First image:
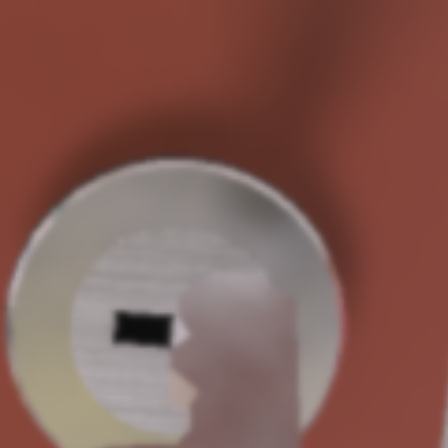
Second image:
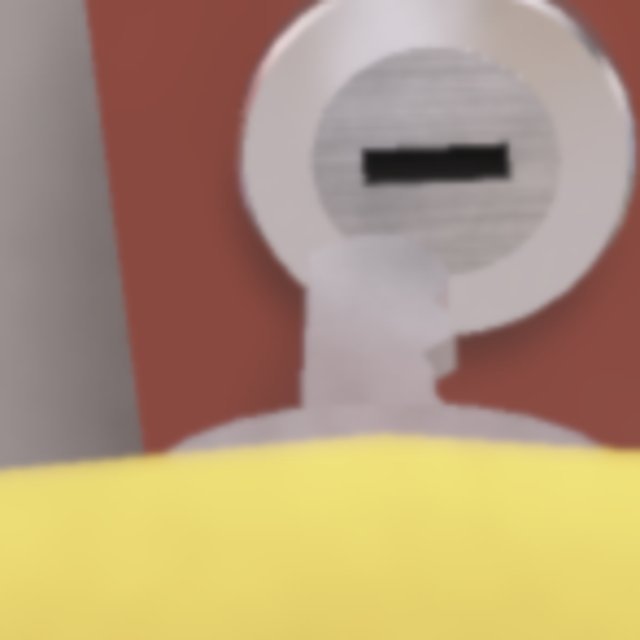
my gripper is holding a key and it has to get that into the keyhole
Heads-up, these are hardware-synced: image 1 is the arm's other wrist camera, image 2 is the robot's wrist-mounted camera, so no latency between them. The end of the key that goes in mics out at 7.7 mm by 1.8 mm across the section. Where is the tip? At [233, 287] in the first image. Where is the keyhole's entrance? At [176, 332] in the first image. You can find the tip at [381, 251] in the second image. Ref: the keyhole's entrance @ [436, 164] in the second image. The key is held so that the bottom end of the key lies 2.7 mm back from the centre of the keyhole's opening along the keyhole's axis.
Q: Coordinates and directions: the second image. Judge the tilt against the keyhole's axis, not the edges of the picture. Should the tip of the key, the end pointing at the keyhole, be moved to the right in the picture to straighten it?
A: Yes

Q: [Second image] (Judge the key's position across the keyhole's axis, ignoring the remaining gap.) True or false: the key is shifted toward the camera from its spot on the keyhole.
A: False

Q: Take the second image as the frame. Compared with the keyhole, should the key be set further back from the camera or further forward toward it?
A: Further forward

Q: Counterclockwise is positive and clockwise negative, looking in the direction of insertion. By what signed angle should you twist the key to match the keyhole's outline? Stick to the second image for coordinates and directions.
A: +3°

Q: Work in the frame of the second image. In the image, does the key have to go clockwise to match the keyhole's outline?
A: No.

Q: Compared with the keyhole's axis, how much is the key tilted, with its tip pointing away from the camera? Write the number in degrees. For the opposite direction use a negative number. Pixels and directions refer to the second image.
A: 9

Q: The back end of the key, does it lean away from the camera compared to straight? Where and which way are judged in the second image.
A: No
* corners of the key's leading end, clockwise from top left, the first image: [217, 271], [253, 276], [249, 303], [212, 298]
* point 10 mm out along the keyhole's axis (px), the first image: [182, 371]
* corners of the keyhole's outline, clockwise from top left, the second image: [360, 148], [509, 141], [511, 180], [363, 186]
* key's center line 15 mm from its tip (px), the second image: [382, 343]
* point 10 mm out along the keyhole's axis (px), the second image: [431, 247]
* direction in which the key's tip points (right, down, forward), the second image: [-0.02, -0.45, 0.89]
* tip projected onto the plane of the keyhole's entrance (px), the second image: [383, 229]
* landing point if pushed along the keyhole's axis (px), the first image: [230, 278]

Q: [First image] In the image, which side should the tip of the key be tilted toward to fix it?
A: Left

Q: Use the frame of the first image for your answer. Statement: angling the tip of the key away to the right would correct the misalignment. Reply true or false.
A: false
